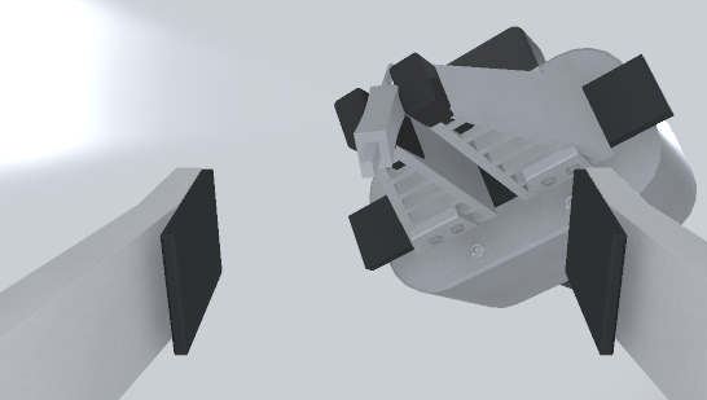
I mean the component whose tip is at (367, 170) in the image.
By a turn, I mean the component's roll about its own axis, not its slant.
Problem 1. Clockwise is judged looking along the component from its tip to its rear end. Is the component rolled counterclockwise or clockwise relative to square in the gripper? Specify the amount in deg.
clockwise, 25°
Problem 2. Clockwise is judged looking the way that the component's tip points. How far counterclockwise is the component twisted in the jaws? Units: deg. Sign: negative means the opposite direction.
25
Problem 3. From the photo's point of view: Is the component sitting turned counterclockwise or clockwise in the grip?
clockwise
